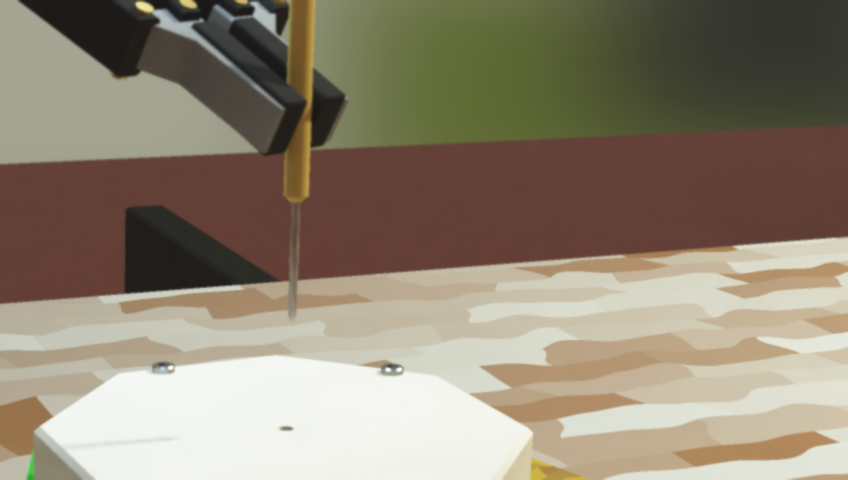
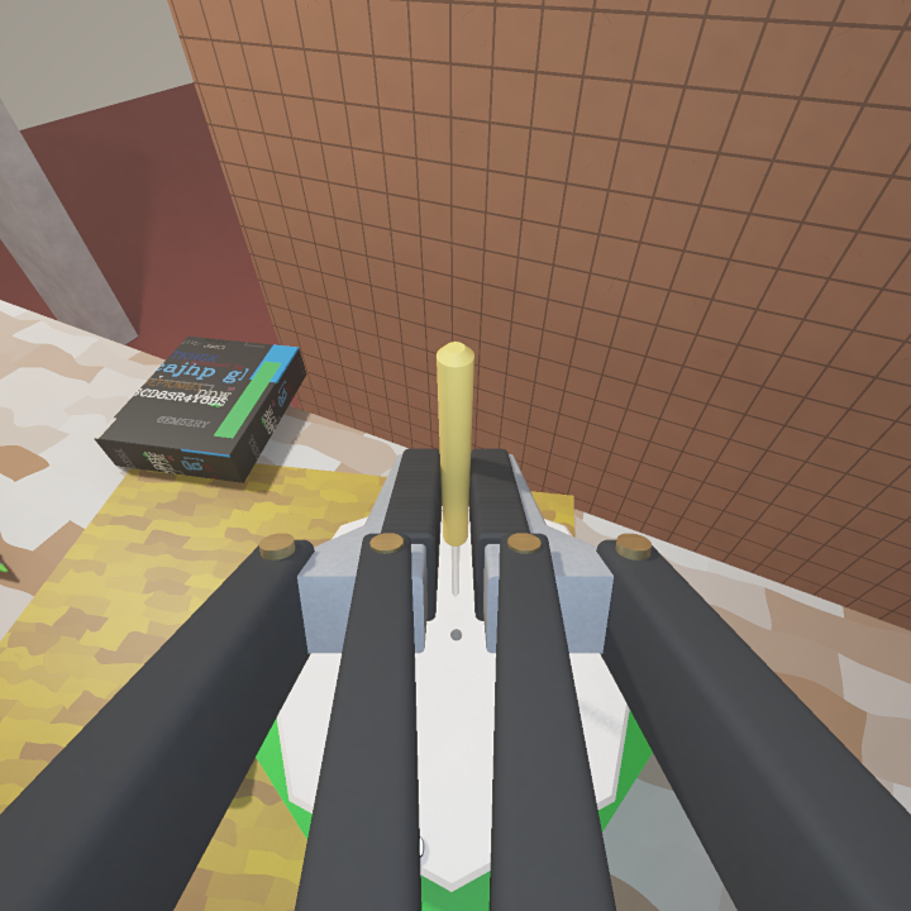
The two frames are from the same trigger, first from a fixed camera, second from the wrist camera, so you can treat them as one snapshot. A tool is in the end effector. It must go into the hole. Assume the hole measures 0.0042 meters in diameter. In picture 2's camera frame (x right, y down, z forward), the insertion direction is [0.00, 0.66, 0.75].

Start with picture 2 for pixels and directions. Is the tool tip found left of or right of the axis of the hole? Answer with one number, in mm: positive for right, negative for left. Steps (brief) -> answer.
Tip at (455, 597), hole at (456, 634)
Gap along the axis ≈ 27.7 mm
Pushed straight in, it lands at (455, 632)
Its miss has a component of 0.8 px left
Scale that way ≈ 2.91 px/mm
Offset = 0.8 / 2.91 = 0.3 mm
Answer: -0.3
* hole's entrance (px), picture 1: (286, 428)
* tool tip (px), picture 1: (291, 326)
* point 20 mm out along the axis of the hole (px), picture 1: (288, 354)
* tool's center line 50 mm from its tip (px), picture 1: (298, 133)
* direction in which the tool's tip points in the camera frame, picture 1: [-0.05, 0.97, 0.23]
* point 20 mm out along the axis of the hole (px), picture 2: (456, 610)
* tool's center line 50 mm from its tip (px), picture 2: (455, 497)
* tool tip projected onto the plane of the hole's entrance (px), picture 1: (288, 428)
